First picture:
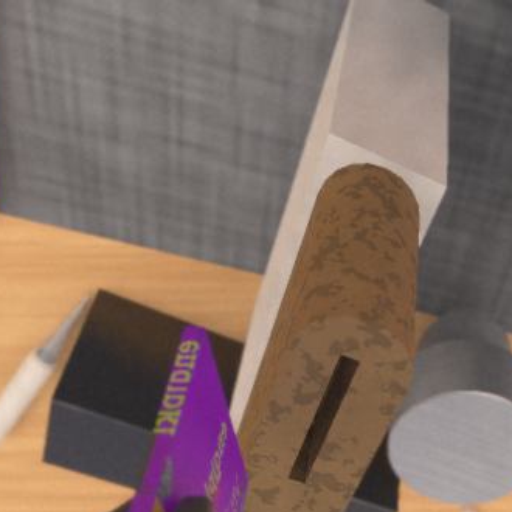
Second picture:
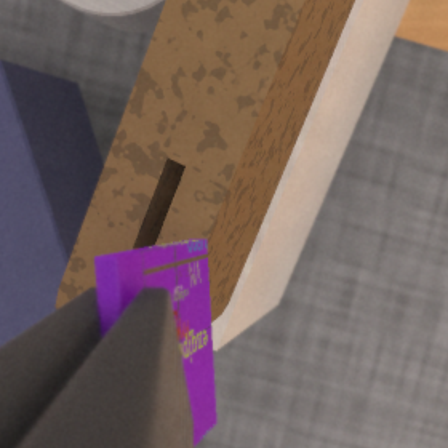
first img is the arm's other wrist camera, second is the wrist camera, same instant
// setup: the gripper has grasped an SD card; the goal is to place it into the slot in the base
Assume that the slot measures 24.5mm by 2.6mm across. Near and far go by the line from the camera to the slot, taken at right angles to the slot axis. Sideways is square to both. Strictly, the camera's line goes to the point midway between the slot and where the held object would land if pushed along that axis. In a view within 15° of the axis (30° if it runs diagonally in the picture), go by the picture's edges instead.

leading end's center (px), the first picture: (220, 409)
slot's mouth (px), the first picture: (321, 424)
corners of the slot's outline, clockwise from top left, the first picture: (340, 354), (360, 361), (304, 483), (287, 478)
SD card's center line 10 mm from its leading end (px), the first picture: (206, 468)
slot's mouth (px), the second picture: (144, 245)
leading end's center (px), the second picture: (204, 333)
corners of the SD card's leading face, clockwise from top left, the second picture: (190, 239), (207, 239), (217, 422), (201, 422)
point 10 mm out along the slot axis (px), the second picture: (118, 250)
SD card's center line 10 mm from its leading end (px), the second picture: (182, 346)
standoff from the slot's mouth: 9 mm
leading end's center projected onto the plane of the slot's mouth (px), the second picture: (220, 322)
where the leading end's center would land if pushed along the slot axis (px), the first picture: (232, 361)

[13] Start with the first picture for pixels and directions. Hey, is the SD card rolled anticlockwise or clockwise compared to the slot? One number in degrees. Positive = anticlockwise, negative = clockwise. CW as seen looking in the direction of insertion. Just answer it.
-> 25

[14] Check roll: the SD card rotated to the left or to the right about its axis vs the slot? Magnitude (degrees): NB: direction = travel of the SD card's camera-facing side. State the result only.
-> left, 25°

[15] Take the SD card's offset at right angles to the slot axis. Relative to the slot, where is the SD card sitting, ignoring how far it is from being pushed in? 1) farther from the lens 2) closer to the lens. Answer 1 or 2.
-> 2

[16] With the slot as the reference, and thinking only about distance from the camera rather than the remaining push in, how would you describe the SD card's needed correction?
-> Further from the camera

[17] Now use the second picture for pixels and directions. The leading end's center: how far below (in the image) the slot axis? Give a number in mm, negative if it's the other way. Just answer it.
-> 13

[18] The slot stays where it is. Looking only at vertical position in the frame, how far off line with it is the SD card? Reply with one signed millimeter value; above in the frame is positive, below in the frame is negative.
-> -13 mm
